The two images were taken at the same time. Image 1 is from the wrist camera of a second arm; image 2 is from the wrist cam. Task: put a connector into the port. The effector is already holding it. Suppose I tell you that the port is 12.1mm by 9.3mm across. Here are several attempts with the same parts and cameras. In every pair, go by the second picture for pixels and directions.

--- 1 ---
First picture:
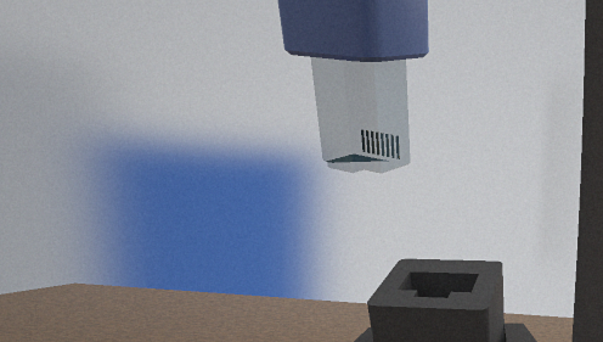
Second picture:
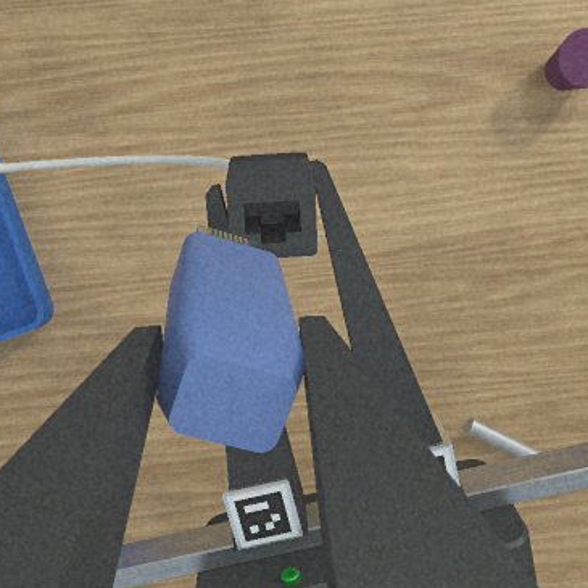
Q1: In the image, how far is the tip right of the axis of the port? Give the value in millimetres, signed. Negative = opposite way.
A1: -9.8
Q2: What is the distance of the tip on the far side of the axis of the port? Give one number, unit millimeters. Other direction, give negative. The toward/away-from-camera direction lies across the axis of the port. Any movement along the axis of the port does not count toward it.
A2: 0.9
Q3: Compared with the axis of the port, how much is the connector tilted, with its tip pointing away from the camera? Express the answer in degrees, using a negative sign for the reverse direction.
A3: -0.7
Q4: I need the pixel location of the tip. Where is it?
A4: (222,248)
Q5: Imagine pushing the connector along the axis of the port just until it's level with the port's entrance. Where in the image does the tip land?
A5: (226,219)
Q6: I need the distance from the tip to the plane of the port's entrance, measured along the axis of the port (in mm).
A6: 19.4

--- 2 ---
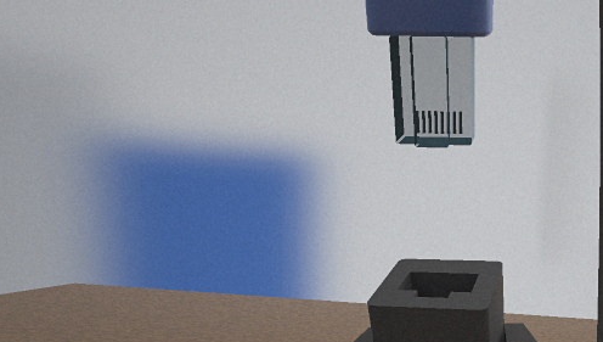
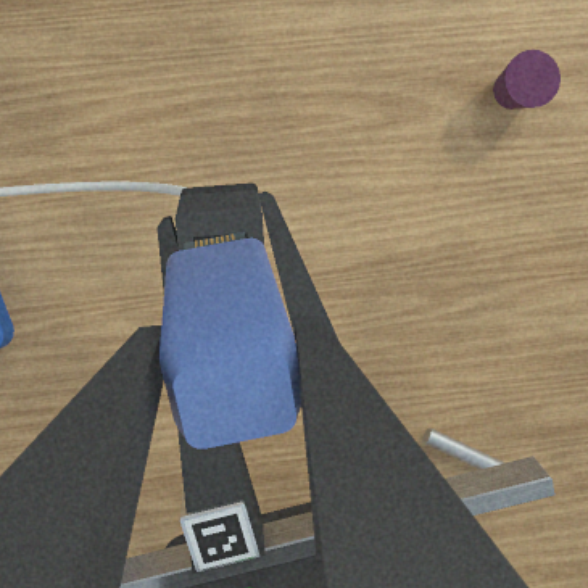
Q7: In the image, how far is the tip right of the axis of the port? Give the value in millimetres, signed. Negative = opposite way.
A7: -0.9
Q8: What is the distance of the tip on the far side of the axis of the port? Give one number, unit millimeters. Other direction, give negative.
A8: -6.4
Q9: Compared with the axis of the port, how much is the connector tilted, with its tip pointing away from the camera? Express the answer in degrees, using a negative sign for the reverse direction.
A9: 0.4
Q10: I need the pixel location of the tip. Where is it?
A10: (217,253)
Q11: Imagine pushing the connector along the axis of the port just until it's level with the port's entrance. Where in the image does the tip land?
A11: (218,222)
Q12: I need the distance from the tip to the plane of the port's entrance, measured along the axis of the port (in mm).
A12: 21.5

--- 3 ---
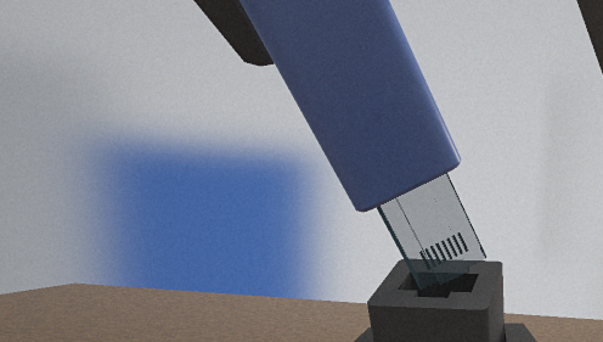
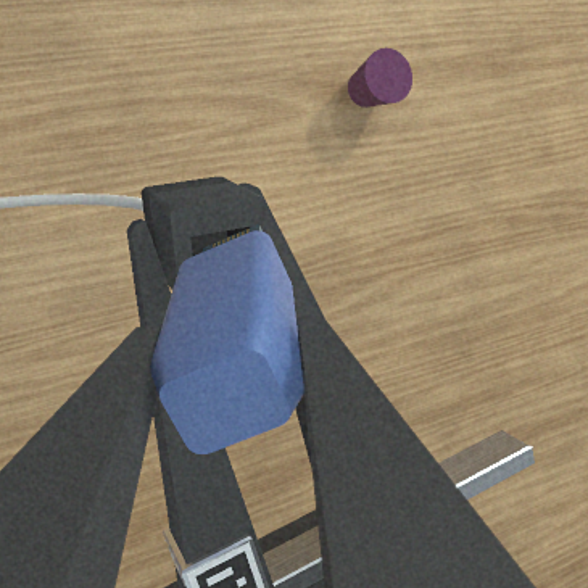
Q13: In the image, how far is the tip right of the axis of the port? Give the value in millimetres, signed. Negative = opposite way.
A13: 2.4
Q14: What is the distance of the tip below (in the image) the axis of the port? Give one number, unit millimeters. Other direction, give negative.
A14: -0.1
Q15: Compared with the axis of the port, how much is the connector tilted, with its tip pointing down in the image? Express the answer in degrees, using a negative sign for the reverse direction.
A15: -2.6
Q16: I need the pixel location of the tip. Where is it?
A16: (238,250)
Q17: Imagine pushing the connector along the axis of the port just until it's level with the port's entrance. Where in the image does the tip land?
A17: (234,247)
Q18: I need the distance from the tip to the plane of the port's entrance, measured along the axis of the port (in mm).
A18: 2.5

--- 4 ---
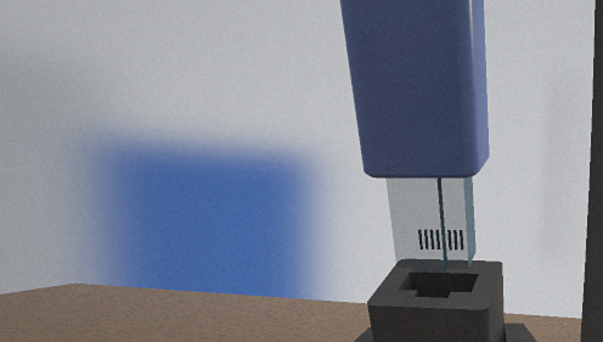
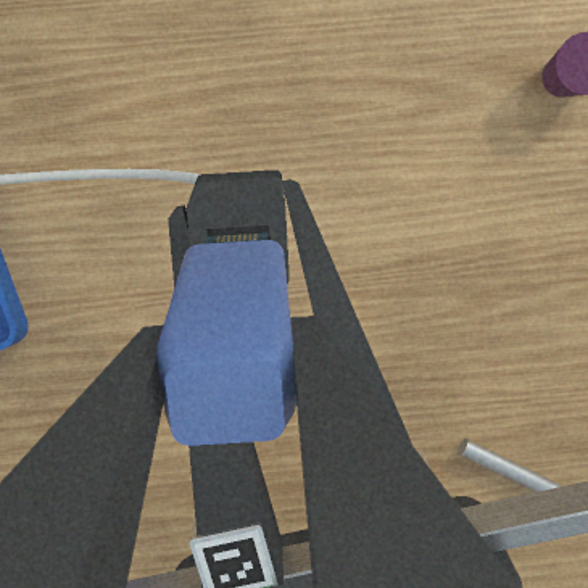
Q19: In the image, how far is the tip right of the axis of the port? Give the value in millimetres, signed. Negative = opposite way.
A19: 0.0
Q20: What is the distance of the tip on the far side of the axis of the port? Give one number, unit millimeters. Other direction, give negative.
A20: 0.0
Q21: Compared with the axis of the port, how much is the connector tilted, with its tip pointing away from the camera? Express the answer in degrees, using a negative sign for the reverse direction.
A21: 0.0
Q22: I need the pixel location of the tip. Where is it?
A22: (238,250)
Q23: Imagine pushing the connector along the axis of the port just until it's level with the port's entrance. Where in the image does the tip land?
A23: (239,244)
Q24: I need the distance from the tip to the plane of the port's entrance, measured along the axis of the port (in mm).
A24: 3.8

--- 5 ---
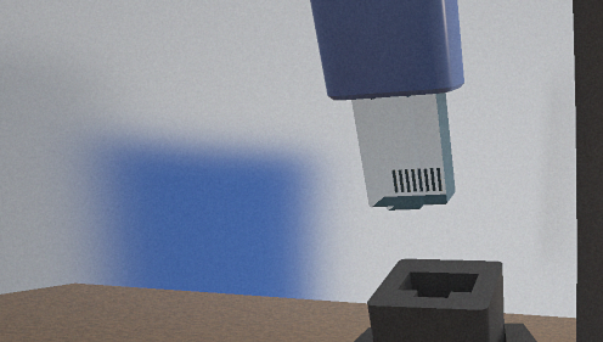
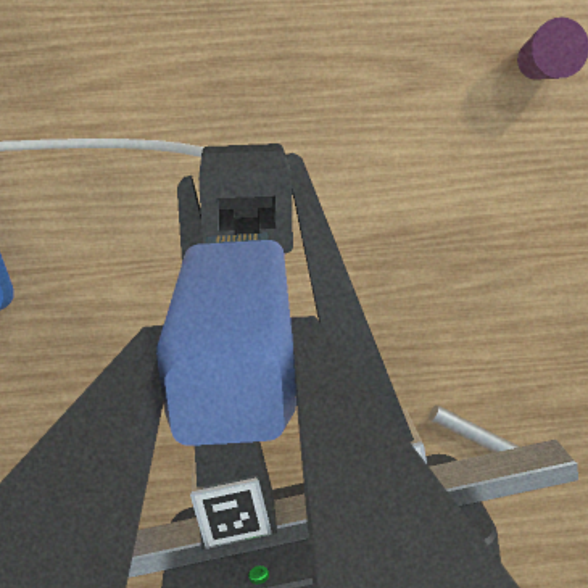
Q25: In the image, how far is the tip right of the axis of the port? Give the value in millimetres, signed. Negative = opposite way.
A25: -2.2
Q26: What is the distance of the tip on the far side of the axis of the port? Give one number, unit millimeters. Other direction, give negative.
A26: 2.6
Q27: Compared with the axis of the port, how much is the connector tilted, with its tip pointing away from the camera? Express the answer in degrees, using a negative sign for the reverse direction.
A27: 2.3
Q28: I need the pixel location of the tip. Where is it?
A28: (238,250)
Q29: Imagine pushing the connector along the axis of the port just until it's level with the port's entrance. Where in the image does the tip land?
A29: (237,226)
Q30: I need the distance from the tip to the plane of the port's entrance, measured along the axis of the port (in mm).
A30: 14.5

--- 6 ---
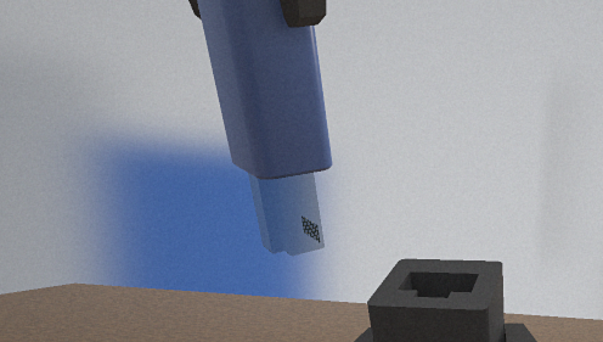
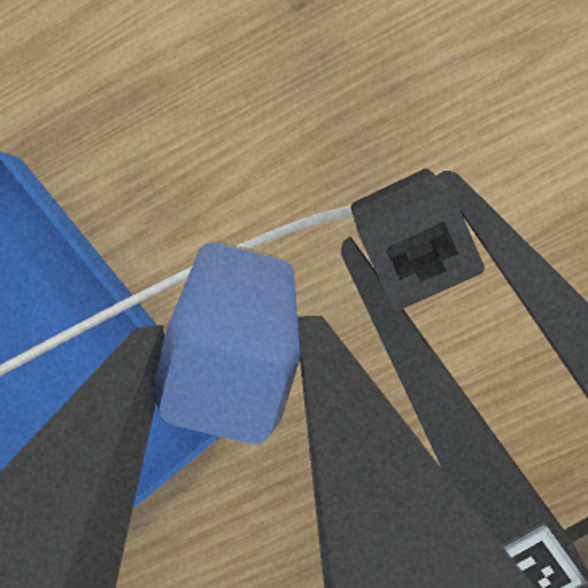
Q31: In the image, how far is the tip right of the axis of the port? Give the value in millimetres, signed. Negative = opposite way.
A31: -33.9
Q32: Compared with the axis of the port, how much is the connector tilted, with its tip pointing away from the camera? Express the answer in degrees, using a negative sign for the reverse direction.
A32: 0.5
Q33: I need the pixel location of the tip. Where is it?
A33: (243,263)
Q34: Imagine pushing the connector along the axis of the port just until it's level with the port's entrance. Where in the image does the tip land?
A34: (244,262)
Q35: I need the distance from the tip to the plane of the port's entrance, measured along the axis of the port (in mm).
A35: 1.0
